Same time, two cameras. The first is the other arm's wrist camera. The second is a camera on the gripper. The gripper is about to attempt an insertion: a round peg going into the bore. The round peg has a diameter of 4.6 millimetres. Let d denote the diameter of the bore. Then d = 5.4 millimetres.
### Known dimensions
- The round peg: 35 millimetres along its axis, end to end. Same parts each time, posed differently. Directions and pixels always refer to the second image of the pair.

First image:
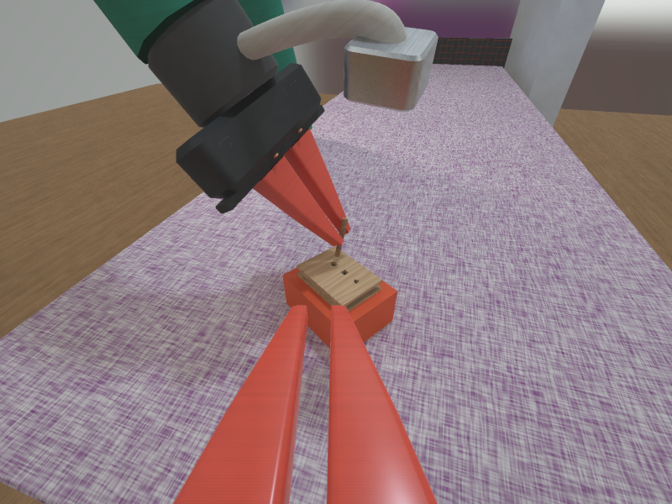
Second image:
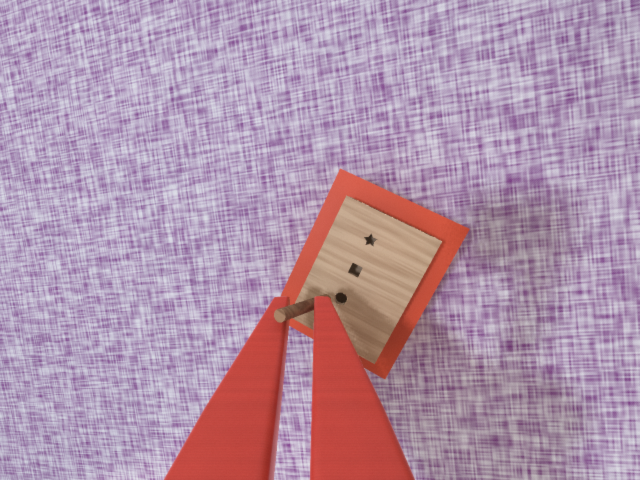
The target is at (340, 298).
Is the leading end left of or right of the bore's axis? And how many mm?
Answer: 5.5 mm left
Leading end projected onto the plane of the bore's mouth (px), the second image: (328, 296)
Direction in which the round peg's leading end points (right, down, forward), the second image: [0.46, 0.01, 0.89]

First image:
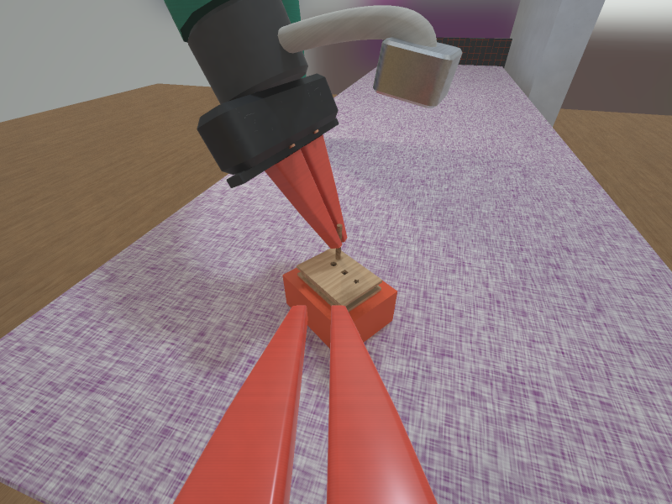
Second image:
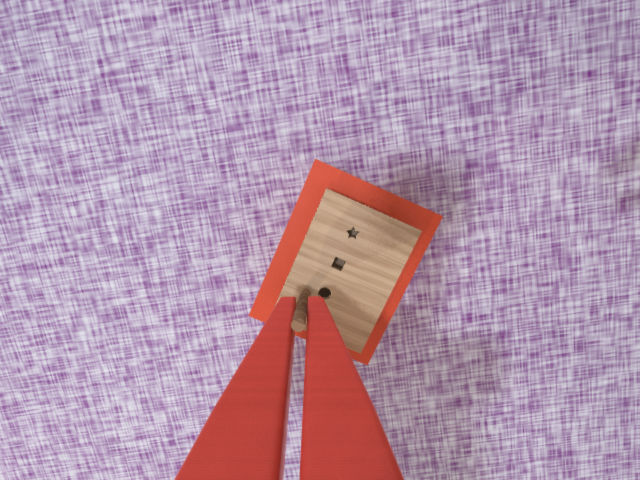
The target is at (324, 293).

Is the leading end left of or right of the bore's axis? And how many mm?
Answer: 8.3 mm left
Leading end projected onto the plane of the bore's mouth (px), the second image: (305, 293)
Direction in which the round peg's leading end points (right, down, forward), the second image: [0.03, -0.14, 0.99]
